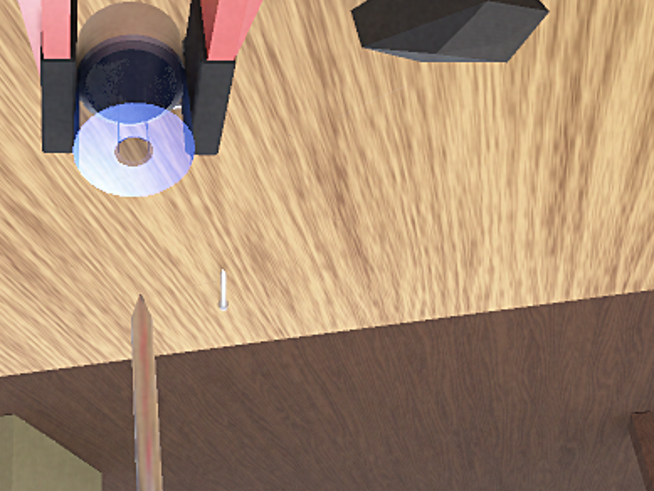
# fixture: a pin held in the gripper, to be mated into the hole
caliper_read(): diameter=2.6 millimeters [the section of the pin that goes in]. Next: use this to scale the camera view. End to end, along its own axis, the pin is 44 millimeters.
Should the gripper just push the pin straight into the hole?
Yes. It's lined up and straight, so push it straight in.
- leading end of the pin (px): (140, 295)
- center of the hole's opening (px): (133, 151)
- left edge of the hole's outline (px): (118, 152)
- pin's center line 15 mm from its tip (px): (145, 396)
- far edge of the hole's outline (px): (134, 163)
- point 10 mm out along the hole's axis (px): (136, 198)
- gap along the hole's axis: 28 mm
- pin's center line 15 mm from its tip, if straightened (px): (145, 396)
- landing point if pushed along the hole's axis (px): (133, 151)
